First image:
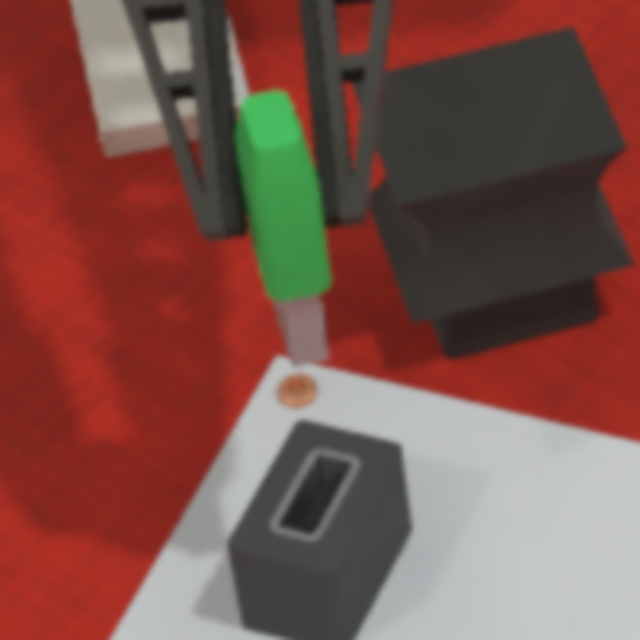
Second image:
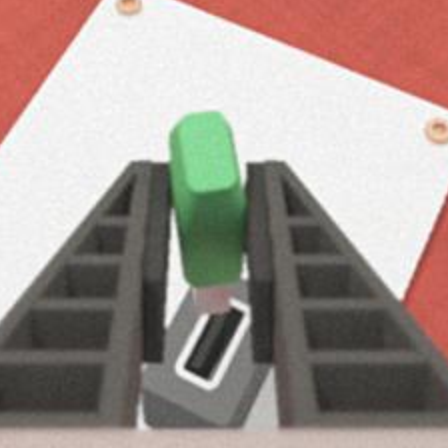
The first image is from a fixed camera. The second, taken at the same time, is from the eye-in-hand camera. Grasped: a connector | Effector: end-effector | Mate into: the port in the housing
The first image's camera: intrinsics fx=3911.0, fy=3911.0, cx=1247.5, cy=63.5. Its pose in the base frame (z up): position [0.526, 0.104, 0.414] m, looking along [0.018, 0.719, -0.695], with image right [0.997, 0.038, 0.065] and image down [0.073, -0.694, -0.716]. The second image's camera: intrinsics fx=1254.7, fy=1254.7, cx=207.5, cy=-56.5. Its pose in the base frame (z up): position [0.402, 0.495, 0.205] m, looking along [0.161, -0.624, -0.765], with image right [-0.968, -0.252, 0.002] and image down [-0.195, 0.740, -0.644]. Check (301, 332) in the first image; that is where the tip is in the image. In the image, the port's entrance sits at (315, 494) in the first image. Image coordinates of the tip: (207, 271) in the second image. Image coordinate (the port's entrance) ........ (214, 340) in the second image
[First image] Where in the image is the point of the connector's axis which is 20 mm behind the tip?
(284, 213)
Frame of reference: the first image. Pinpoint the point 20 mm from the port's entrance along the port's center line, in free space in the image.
(299, 391)
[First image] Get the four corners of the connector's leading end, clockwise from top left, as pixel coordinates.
(273, 303), (310, 296), (329, 361), (292, 369)
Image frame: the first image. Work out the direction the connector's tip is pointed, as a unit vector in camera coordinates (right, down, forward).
[-0.05, 0.76, 0.65]
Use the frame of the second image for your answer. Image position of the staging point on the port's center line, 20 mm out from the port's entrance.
(215, 283)
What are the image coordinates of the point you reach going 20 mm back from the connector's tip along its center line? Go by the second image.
(207, 207)
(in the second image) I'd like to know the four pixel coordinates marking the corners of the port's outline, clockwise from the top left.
(217, 298), (247, 312), (210, 384), (180, 369)
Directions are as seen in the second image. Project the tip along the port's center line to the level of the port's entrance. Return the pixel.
(206, 354)
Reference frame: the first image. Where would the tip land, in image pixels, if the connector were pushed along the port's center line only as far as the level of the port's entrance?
(324, 480)
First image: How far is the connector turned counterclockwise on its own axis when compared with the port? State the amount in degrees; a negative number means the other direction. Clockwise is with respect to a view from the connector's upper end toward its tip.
35
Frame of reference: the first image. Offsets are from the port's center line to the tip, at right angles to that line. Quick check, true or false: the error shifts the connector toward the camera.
False
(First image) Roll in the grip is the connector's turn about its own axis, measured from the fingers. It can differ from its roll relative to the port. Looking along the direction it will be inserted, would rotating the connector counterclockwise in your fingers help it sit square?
No
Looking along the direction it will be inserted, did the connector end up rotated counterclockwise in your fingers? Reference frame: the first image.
Yes
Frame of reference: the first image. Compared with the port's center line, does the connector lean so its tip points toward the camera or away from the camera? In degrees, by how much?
Toward, 3 degrees
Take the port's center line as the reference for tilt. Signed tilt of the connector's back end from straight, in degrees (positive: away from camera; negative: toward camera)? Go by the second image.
-3°
